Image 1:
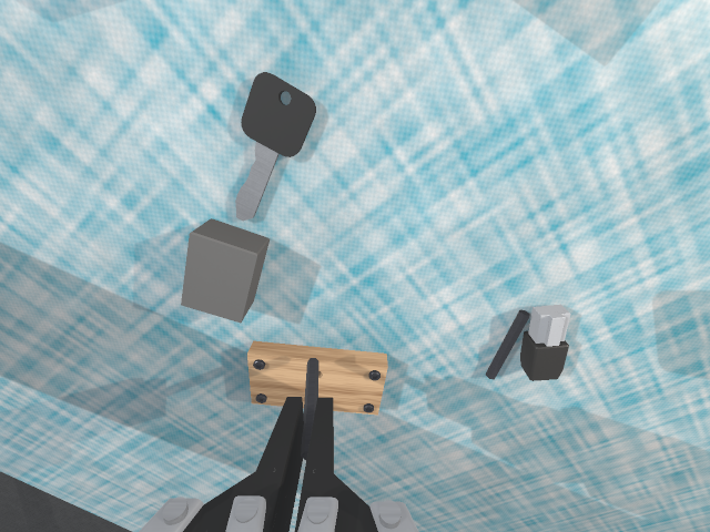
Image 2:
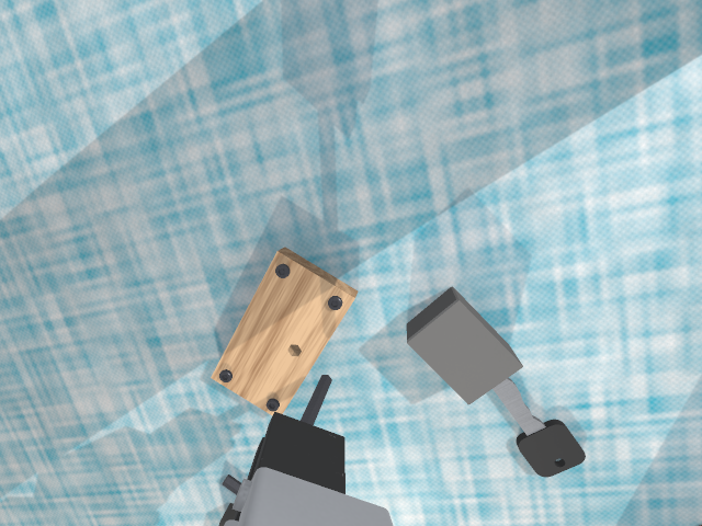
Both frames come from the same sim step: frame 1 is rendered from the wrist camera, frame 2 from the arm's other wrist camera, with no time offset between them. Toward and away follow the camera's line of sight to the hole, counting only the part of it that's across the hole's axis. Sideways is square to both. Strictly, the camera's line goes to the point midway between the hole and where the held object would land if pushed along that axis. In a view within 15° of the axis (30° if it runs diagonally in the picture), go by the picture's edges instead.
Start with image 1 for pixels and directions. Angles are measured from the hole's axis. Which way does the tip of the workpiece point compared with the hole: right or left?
Left

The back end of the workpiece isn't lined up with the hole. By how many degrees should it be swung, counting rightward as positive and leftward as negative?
-6.7°

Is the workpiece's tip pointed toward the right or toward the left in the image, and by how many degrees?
Toward the left, 6.7°

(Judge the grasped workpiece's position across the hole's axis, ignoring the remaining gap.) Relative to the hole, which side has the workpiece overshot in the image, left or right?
Left

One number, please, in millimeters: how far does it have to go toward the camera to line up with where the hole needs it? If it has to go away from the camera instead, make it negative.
-15.7 mm

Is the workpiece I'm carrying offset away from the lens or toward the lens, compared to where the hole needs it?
It's offset toward the lens.
